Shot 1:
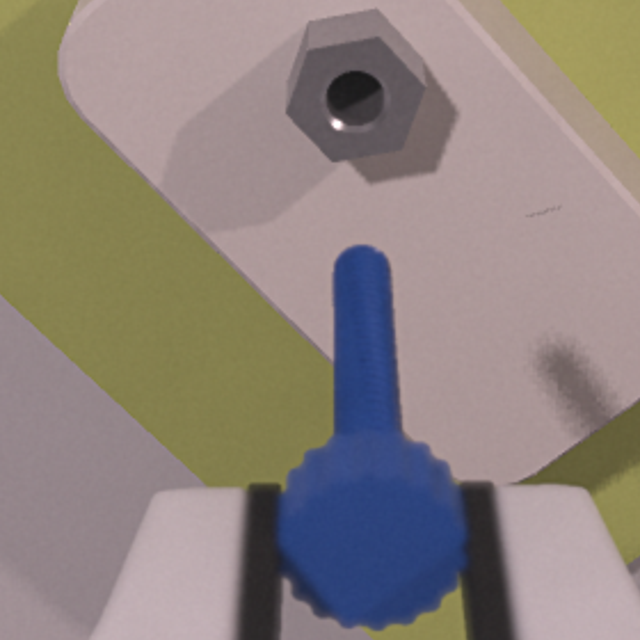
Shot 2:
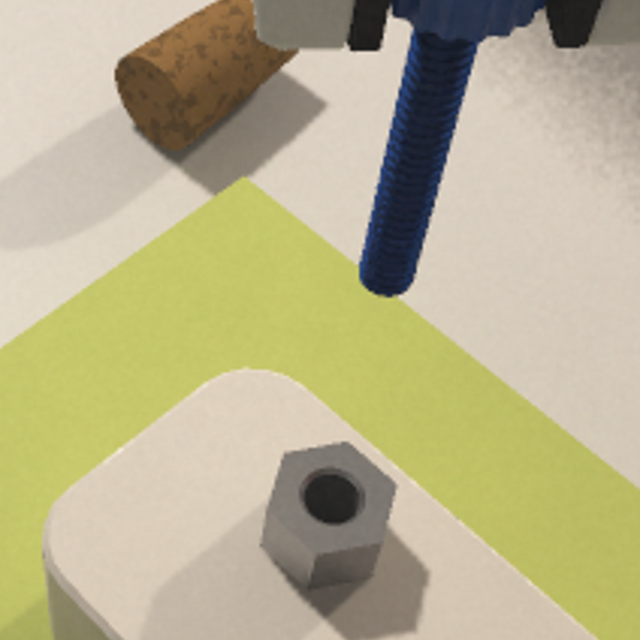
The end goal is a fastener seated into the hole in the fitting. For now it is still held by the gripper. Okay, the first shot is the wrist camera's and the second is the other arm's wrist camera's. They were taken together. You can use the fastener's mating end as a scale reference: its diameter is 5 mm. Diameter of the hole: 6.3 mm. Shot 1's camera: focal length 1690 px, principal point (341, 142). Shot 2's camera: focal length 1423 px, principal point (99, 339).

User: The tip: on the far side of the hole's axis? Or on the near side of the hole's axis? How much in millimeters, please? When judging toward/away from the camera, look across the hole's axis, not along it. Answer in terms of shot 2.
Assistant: 0.6 mm to the far side
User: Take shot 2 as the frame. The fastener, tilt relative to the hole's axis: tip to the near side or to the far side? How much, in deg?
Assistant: 0 deg
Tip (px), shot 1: (361, 268)
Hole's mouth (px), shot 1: (355, 100)
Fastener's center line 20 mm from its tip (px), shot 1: (366, 394)
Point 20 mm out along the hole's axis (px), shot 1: (358, 177)
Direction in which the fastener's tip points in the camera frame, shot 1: [-0.01, -0.39, 0.92]
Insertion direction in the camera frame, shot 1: [-0.01, -0.39, 0.92]
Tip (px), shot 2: (385, 276)
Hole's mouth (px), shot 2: (332, 496)
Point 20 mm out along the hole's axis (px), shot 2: (356, 401)
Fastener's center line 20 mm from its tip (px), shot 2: (424, 121)
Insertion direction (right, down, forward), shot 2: [0.01, 0.57, 0.82]
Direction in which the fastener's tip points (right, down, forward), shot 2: [0.01, 0.57, 0.82]
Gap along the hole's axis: 40.1 mm
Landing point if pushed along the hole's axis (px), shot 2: (331, 491)
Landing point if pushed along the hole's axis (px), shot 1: (355, 95)
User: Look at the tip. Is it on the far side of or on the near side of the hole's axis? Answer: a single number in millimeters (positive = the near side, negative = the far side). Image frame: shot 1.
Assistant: 0.6
